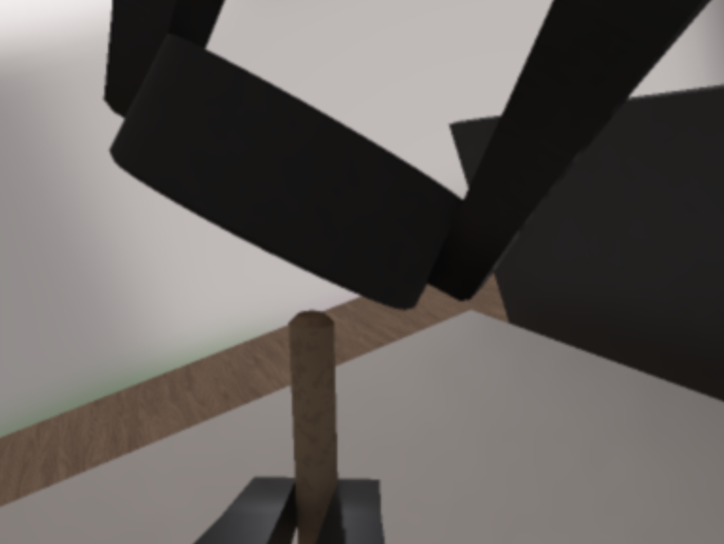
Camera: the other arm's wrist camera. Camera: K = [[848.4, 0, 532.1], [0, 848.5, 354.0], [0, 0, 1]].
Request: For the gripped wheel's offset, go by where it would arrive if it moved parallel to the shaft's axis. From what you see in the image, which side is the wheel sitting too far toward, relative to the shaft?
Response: The left
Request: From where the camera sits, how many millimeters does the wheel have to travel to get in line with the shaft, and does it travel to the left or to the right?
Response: 5.4 mm, to the right
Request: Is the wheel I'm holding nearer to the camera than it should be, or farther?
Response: It's nearer than it should be.
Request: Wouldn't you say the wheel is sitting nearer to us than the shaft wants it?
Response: Yes
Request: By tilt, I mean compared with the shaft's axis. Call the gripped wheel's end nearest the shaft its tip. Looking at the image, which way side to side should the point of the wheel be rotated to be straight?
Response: Right
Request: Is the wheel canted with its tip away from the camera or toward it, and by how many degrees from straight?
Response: Tip toward the camera, 7°
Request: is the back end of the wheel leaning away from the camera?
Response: yes
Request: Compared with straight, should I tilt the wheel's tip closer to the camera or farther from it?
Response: Farther from the camera.
